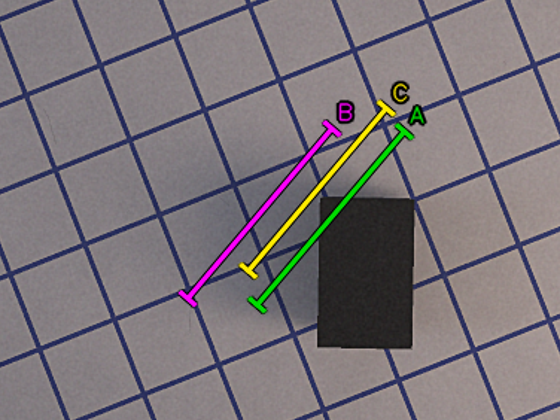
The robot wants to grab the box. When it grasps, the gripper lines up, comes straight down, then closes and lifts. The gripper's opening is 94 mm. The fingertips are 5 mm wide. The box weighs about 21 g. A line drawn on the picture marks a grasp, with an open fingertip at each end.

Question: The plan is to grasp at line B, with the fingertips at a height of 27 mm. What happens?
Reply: The fingers miss it, and close on air.
